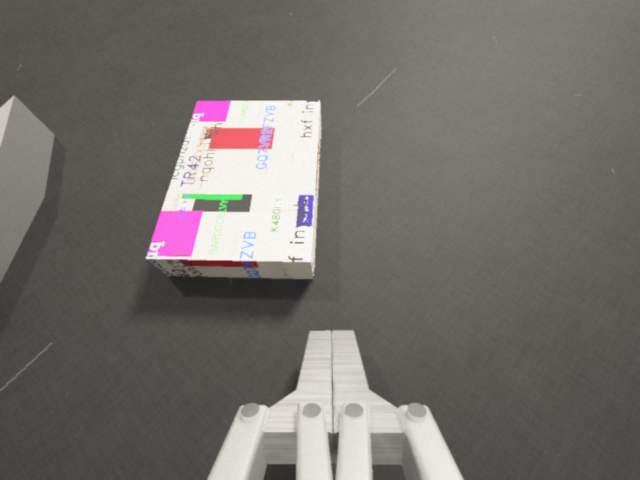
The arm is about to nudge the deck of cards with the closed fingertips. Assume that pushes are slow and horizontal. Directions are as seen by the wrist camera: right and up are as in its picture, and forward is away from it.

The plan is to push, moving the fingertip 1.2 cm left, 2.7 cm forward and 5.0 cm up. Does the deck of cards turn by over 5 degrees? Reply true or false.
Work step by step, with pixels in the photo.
The push goes from (331, 342) to (303, 214).
In the photo, it goes mostly up.
The center of mass is at (249, 181).
The push's line passes right of the center of mass.
Pushing up, right of the center of mass, turns it counterclockwise.
Answer: true
